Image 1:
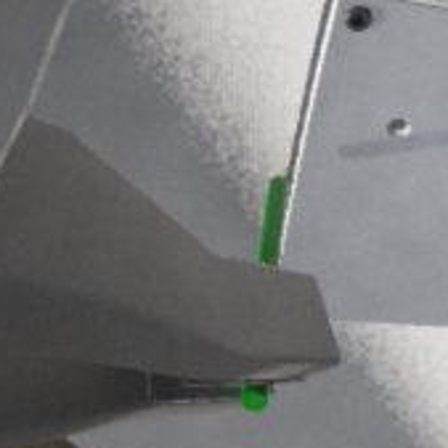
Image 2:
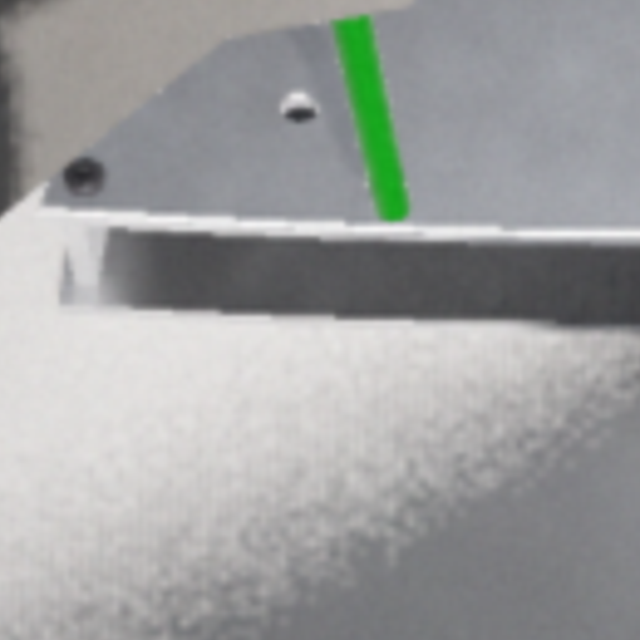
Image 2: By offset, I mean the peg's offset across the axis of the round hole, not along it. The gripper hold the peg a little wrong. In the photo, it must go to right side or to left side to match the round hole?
Left side
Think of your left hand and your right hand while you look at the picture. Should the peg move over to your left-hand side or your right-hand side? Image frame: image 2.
It should move over to the left-hand side.
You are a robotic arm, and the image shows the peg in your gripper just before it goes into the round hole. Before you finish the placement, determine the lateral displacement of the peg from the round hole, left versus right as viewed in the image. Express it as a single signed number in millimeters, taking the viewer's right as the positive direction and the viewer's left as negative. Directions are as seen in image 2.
+11.8 mm
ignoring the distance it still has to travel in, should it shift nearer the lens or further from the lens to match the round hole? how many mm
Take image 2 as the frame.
further from the lens, 25.9 mm
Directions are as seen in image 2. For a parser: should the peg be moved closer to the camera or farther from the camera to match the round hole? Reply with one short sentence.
It should be moved farther from the camera.
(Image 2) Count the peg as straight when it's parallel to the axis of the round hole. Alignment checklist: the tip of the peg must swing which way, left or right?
left
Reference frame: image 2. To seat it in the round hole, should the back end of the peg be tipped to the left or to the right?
right
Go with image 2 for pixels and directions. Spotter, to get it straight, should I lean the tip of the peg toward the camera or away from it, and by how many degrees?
Toward the camera, 4°
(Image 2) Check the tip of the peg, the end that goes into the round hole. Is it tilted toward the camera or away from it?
Away from it
